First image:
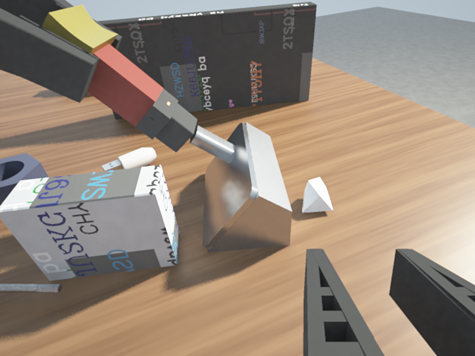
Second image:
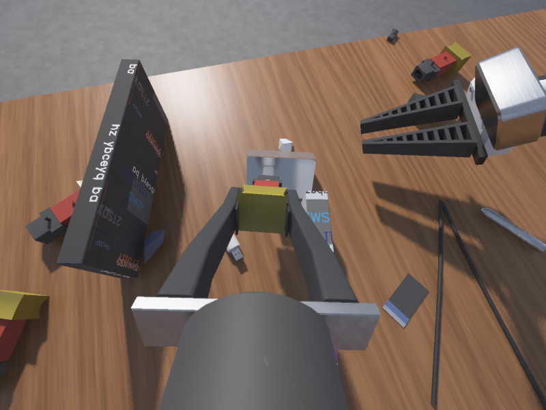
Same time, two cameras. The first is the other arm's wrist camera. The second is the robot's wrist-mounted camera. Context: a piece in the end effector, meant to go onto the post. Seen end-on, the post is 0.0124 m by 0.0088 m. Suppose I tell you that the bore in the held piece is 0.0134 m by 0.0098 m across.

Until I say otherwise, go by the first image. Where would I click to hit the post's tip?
[193, 134]
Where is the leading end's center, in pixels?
[187, 135]
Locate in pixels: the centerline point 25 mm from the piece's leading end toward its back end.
[149, 106]
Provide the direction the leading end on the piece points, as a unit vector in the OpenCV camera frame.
[0.73, 0.56, 0.40]
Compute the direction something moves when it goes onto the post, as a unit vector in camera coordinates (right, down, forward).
[0.83, 0.41, 0.38]
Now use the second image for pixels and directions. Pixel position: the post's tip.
[268, 179]
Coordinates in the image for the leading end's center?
[268, 183]
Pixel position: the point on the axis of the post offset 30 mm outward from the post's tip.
[268, 194]
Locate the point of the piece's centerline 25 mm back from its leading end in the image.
[266, 191]
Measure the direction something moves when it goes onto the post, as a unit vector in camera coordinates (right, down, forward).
[-0.01, -0.50, 0.87]
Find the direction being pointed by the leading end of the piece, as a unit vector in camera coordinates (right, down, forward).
[0.04, -0.35, 0.94]
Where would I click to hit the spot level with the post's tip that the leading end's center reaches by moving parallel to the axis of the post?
[268, 182]
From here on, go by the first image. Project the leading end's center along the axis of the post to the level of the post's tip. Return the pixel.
[191, 137]
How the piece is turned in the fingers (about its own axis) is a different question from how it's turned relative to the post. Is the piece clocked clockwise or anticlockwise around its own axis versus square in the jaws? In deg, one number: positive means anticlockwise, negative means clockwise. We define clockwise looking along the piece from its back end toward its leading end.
0
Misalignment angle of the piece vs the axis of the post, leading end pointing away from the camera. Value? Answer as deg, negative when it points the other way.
1
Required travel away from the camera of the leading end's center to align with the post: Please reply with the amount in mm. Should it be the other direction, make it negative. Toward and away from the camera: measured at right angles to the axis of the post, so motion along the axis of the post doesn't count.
-1.2
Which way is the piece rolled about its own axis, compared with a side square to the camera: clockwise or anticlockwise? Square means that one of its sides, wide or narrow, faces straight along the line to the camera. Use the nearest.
Clockwise
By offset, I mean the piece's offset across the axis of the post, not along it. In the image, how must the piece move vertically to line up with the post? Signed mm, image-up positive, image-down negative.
+2.4 mm
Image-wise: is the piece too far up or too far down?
Too far down
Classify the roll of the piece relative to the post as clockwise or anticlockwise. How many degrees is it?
0°
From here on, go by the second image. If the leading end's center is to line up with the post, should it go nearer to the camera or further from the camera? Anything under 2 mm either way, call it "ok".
Nearer
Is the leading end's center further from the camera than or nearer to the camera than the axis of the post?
Further
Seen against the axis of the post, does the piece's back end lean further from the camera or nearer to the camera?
Nearer
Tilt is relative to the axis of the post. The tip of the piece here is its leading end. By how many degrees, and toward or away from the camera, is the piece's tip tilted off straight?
10 degrees, away from the camera.
